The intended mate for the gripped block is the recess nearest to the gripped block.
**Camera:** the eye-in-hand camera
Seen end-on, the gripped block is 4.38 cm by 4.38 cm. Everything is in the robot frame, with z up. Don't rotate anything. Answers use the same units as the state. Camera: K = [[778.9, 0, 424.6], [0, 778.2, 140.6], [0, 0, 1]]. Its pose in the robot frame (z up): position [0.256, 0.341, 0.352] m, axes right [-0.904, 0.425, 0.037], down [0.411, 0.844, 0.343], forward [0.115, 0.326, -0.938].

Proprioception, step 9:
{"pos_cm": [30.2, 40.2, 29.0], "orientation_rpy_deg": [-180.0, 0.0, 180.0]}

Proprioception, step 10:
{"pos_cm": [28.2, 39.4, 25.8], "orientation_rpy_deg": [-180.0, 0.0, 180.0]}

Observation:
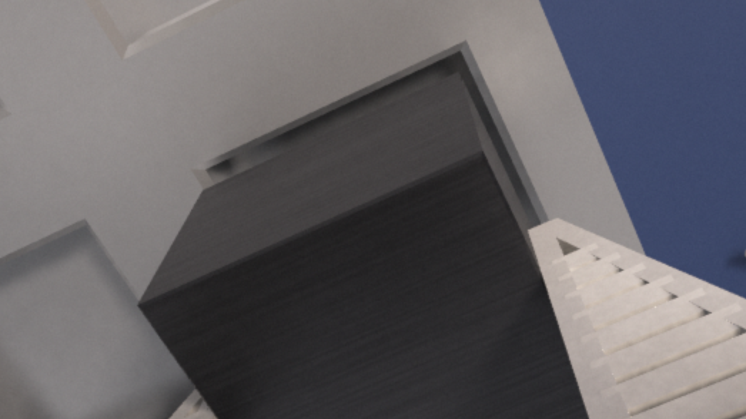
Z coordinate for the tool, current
25.8
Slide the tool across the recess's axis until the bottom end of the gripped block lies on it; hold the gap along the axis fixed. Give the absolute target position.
[28.2, 39.5, 25.8]
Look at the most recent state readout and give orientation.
[-180.0, 0.0, 180.0]
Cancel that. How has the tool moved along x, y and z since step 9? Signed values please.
[-2.0, -0.8, -3.2]
